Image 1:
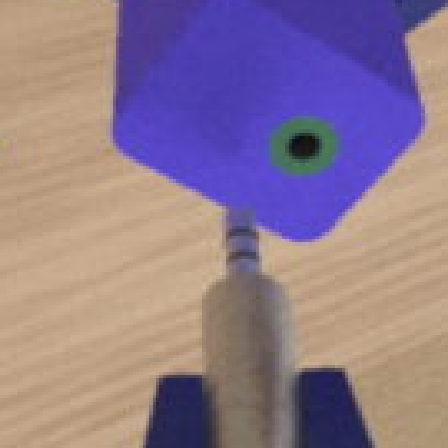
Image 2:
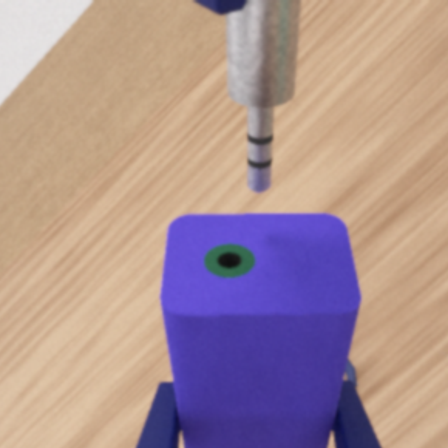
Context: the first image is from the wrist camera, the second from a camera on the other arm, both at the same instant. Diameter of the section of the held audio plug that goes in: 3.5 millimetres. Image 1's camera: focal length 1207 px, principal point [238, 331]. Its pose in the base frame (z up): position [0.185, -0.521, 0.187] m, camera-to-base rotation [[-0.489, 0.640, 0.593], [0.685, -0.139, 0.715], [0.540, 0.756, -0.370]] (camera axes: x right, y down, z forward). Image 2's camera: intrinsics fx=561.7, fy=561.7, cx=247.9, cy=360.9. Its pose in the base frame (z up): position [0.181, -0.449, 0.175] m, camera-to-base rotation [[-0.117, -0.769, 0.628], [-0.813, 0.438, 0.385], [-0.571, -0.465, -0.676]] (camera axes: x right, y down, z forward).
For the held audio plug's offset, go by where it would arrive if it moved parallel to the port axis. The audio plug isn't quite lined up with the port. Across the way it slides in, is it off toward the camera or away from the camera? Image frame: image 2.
away
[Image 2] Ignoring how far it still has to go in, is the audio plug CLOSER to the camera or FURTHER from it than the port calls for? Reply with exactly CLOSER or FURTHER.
FURTHER
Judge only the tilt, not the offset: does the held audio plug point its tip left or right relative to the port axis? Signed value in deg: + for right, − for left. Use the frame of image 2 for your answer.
0
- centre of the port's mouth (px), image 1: [304, 146]
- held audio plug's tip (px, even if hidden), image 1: [239, 214]
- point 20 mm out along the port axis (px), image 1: [320, 268]
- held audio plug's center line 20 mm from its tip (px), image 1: [249, 350]
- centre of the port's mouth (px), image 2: [229, 260]
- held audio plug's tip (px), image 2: [258, 187]
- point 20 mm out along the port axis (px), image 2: [226, 134]
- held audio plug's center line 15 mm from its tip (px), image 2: [261, 83]
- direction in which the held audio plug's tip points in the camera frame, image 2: [-0.01, 0.63, 0.77]
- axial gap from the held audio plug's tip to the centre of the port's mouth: 8.2 mm
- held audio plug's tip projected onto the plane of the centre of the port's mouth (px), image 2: [257, 233]
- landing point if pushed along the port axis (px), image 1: [236, 168]
